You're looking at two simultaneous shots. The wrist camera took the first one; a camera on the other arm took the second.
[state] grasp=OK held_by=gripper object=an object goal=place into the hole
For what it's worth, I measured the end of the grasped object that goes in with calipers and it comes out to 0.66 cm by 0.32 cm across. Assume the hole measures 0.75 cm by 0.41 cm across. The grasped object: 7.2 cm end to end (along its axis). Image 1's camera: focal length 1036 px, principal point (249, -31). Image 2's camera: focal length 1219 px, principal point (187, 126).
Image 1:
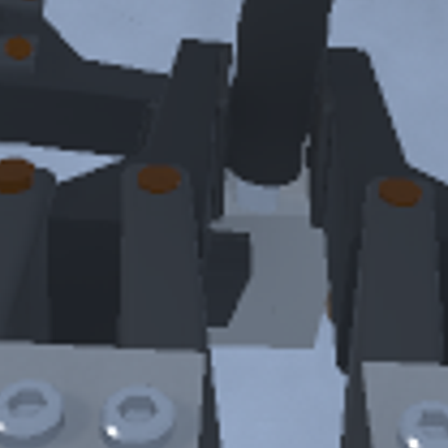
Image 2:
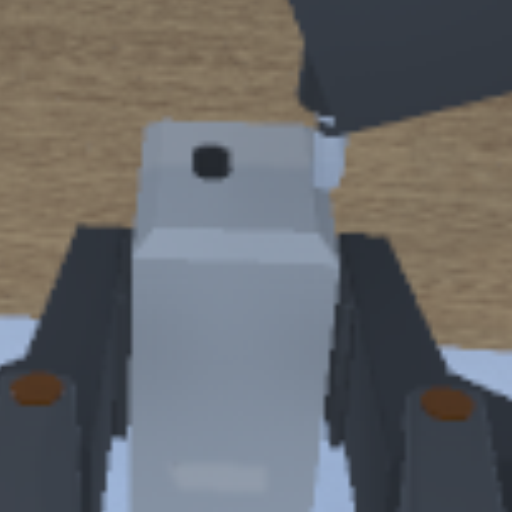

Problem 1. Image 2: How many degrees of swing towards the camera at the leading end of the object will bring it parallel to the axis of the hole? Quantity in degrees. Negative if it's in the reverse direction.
-1

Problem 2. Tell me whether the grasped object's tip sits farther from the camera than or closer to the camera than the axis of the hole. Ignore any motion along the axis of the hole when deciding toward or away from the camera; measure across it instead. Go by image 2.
closer

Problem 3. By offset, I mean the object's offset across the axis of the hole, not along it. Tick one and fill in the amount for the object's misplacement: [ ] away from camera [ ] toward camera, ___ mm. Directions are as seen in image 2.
Toward camera, 1.5 mm

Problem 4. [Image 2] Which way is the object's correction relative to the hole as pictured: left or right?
Left

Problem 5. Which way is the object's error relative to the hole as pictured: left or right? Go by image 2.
Right

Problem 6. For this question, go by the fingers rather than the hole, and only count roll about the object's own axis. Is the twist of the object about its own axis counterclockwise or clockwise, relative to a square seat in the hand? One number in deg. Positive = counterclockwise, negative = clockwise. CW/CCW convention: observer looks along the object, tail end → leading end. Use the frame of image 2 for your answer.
-11
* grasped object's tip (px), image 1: (256, 202)
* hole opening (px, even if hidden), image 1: (268, 133)
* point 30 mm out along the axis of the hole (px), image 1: (285, 8)
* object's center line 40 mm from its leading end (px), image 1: (283, 29)
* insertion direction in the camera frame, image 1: [-0.07, 0.71, 0.70]
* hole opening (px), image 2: (211, 161)
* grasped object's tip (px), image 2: (327, 175)
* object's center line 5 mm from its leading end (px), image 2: (331, 138)
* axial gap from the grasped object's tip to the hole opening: 0.2 mm
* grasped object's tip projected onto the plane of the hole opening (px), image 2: (327, 176)
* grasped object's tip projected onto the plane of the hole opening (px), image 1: (256, 203)
